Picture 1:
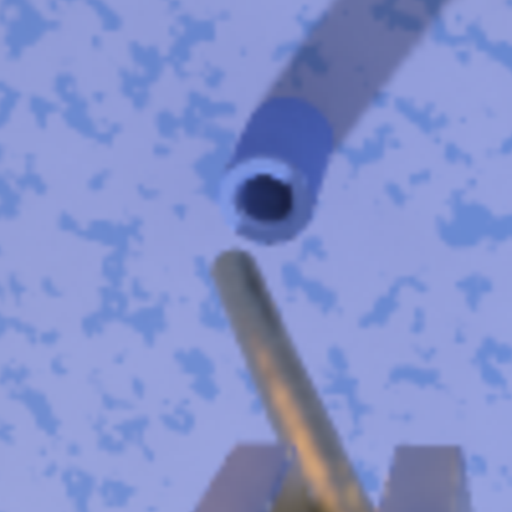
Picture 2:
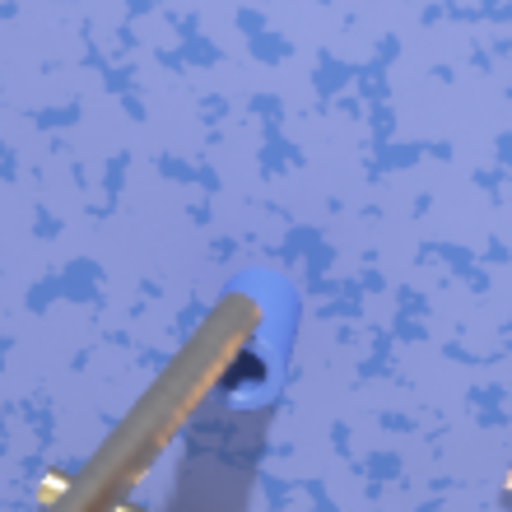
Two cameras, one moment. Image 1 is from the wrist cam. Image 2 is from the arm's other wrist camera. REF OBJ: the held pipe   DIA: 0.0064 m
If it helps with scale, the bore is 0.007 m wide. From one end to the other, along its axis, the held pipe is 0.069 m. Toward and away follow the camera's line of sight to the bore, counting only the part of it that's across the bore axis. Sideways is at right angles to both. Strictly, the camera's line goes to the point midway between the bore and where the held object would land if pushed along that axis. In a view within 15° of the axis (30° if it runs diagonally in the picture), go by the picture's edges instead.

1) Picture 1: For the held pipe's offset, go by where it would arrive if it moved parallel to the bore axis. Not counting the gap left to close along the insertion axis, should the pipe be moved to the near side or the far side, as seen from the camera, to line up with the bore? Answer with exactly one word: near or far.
near
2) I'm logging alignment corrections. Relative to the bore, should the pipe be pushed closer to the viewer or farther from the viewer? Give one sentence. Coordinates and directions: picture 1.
It should be pushed closer to the viewer.
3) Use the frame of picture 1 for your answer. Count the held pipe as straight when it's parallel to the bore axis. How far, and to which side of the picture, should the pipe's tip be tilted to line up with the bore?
18° to the right
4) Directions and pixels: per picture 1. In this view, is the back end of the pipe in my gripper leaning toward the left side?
No
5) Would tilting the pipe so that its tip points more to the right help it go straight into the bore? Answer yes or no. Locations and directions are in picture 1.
yes
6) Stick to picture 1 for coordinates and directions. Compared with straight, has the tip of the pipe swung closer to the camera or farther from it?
farther
